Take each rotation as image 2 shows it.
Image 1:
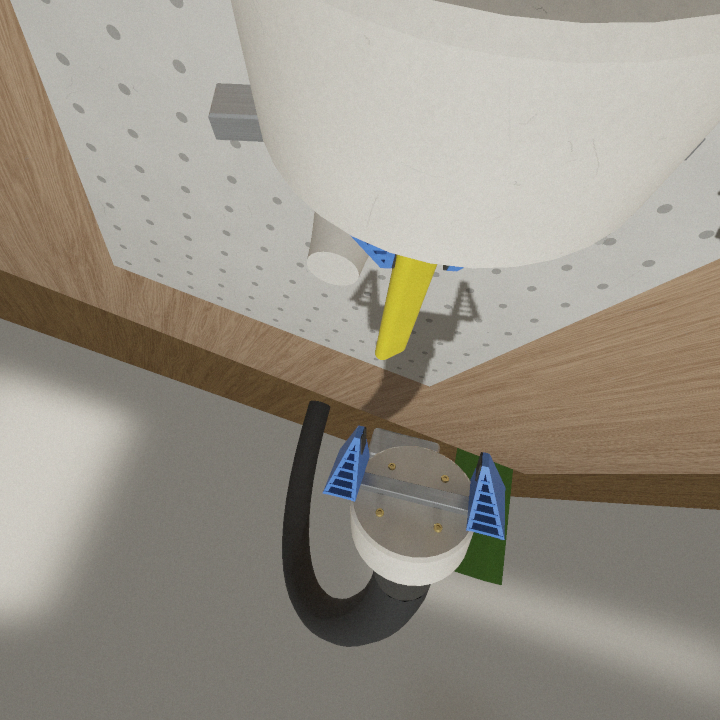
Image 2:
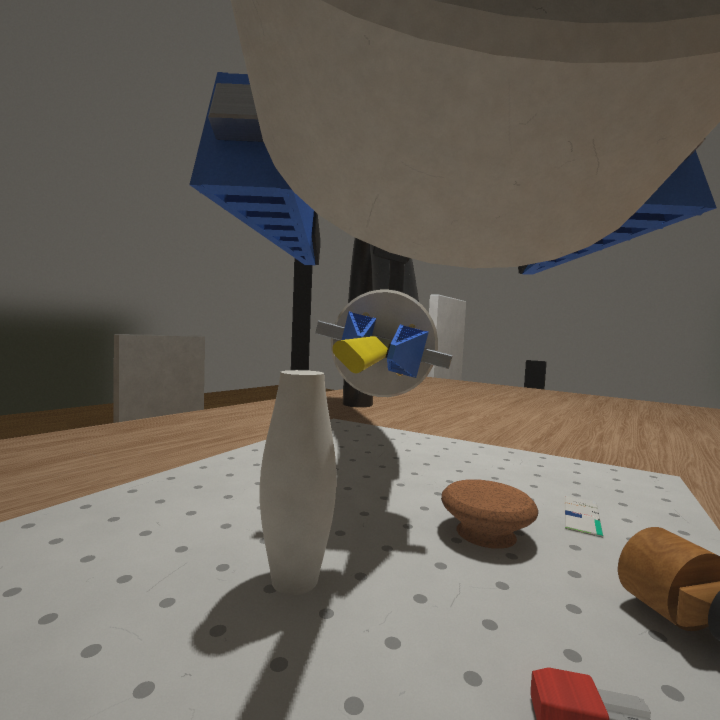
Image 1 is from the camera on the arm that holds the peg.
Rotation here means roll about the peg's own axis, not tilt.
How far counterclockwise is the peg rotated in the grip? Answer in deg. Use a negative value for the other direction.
-30
